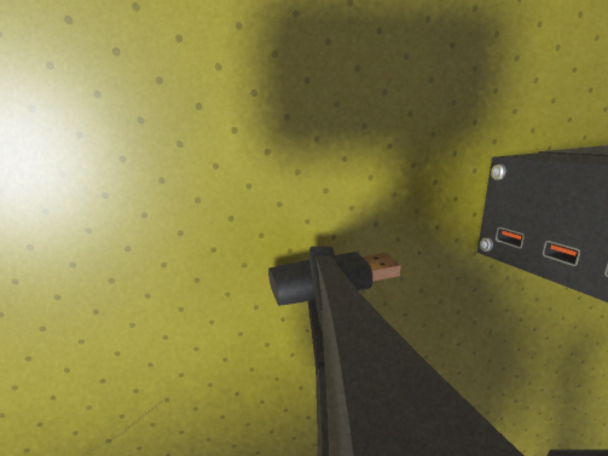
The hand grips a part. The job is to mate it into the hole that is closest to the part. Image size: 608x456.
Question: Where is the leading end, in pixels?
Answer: (393, 263)
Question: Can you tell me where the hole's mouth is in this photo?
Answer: (509, 237)
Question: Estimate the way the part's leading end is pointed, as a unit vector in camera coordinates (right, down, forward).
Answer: [0.97, -0.19, 0.16]
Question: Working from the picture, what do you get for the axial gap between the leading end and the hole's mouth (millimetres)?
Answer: 56.2
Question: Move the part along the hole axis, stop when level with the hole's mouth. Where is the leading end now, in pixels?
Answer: (516, 244)
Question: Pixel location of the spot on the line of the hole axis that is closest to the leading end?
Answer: (388, 255)
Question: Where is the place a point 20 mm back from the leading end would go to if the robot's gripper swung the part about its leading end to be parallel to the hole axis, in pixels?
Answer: (343, 271)
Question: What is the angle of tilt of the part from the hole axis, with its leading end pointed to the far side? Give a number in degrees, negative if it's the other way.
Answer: -4.0
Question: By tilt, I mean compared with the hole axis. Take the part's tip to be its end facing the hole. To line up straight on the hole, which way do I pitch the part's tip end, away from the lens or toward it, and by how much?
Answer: Away from the lens, 4.0°
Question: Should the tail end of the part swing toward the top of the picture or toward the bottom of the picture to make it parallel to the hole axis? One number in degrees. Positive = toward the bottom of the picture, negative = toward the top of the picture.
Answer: -1.8
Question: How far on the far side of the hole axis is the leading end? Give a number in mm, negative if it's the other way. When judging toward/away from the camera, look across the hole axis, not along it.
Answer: -2.8
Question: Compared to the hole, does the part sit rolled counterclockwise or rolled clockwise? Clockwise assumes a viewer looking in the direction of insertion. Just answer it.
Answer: clockwise
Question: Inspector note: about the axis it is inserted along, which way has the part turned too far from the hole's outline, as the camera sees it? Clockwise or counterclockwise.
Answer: clockwise
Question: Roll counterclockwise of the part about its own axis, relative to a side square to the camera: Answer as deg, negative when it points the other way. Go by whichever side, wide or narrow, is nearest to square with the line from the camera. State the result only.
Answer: -30.8
